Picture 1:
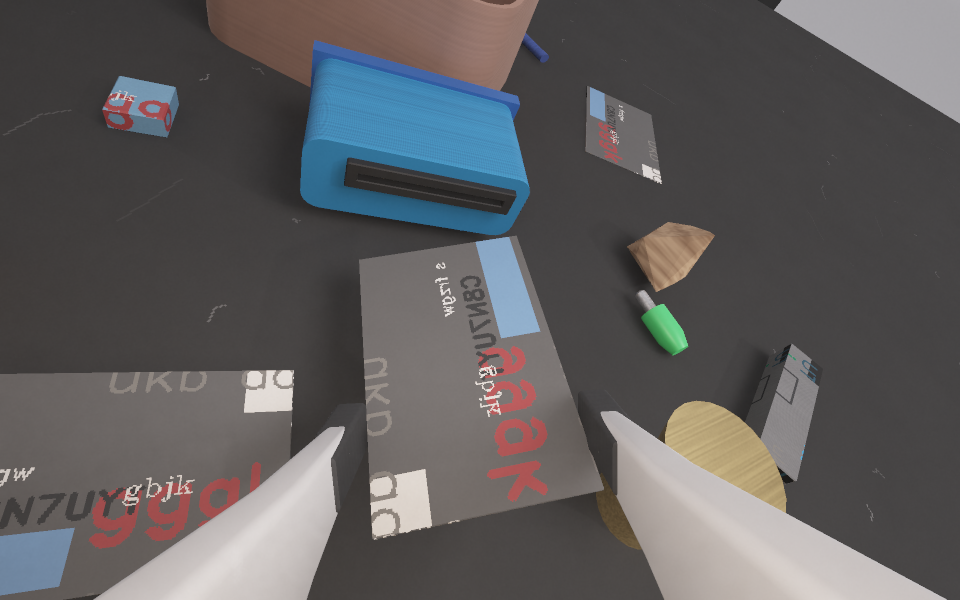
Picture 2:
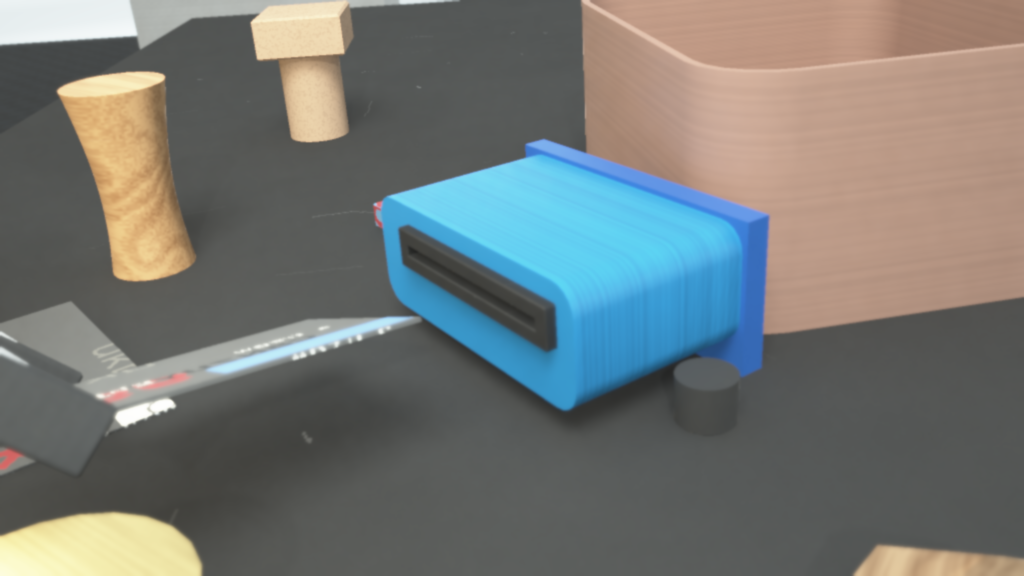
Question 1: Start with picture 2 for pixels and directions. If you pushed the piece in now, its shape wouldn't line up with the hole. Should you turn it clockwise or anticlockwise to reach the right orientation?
Turn it clockwise.
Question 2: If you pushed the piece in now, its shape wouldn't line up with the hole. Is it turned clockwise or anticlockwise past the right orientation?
It's turned anticlockwise past it.
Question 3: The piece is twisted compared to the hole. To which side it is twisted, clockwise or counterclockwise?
Counterclockwise
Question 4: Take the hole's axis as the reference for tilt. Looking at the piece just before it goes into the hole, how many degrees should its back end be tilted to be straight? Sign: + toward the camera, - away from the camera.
-5°
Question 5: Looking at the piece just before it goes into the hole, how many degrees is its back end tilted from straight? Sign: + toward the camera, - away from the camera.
+5°
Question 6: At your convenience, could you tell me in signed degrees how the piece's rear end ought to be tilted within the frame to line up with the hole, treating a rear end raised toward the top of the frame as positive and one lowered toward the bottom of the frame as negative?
-3°
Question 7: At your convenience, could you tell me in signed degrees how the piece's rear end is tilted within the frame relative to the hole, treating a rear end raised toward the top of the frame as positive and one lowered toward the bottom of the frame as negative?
+3°
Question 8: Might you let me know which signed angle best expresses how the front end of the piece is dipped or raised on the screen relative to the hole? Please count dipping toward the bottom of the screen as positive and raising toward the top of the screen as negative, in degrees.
+3°
